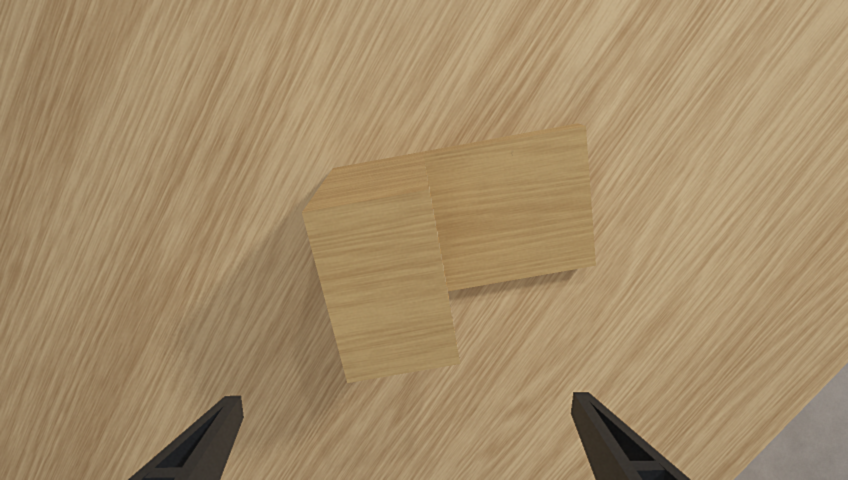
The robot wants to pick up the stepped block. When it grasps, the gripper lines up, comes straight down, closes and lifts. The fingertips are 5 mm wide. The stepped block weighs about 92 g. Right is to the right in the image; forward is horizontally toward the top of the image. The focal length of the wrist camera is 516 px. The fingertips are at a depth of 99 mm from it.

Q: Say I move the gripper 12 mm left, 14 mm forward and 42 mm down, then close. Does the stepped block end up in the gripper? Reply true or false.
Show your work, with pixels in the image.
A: Open fingertips: (240, 255) and (484, 255)
Their height above the table: 73 mm
Way in: clear.
Between the pads: nothing. They close 11 mm short of it.
Answer: false
